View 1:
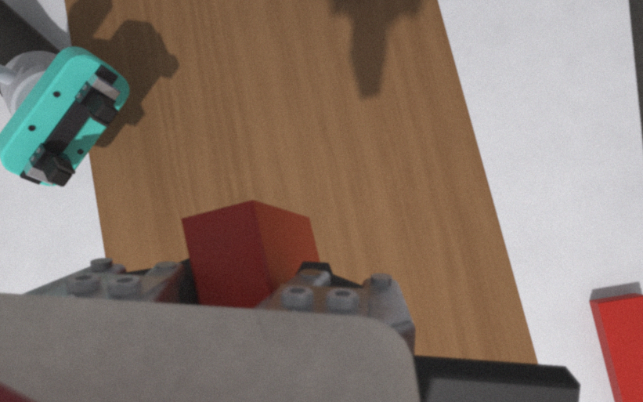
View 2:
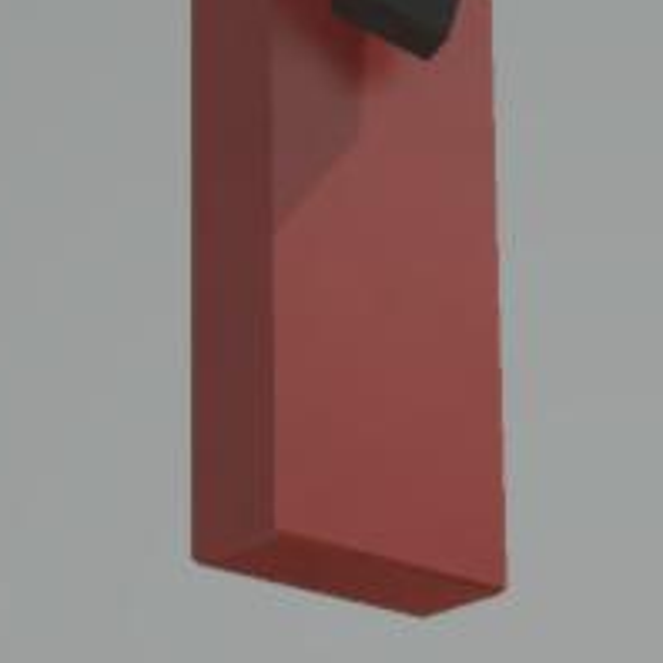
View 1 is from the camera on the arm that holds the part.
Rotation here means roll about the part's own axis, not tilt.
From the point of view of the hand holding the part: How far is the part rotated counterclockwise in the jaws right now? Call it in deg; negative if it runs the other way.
17
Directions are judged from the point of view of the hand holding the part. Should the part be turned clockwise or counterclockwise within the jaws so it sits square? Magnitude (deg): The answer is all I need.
clockwise, 17 degrees
